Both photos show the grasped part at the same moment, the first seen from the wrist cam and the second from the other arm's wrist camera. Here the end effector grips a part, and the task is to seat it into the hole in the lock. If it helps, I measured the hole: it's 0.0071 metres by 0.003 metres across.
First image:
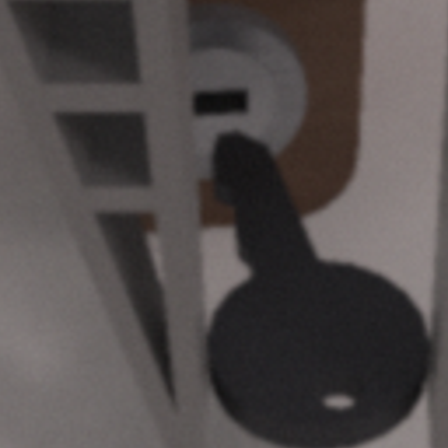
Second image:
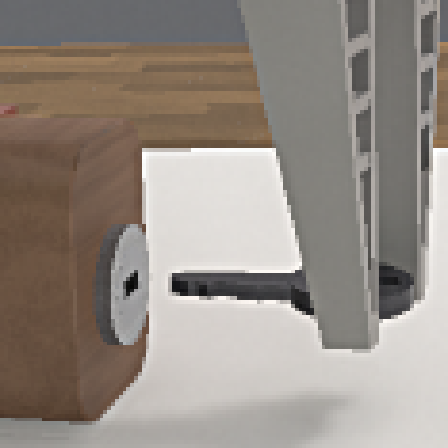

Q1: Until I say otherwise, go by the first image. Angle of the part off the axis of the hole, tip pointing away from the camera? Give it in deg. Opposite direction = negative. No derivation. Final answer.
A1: -4
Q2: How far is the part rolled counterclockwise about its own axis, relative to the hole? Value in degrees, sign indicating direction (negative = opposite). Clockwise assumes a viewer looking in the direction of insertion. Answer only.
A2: 1
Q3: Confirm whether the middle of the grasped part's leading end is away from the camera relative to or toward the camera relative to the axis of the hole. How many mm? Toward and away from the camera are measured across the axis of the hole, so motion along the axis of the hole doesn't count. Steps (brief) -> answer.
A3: The first image: tip at [227, 141], hole at [213, 103]
The second image: tip at [170, 283], hole at [130, 284]
Let g be the gap along the axis, d the offset away from the first image's camera, and s the offset to the right in the first image
s ≈ 0.8 mm
In the first image it looks 3.8 mm out along the axis: 0.6 g + 0.8 d = 3.8
In the second image it looks 6.3 mm out along the axis: 0.94 g + 0.13 d + 0.3 s = 6.3
Solving: g = 6.5 mm, d = -0.1 mm
Final answer: 0.1 mm toward
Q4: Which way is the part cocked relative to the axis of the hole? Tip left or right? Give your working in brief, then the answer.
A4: Tip at [227, 141]
30 mm back along its center line: [323, 364]
If it were straight, that would be at [264, 362]
The difference has a component of 58.1 px right
At about 11.55 px/mm, that's 58.1 / 11.55 = 5.0 mm
Its back end leans asin(5.0 / 30) = 10° that way, so its tip points left
Final answer: Left
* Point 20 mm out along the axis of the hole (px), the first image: [234, 237]
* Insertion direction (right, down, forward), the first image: [-0.14, -0.79, 0.60]
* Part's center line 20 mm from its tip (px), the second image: [296, 288]
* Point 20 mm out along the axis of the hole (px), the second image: [251, 290]
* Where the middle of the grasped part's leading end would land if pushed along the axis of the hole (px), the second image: [132, 282]
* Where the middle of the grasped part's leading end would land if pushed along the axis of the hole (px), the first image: [220, 100]
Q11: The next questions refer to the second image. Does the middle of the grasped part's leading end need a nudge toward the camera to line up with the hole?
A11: Yes
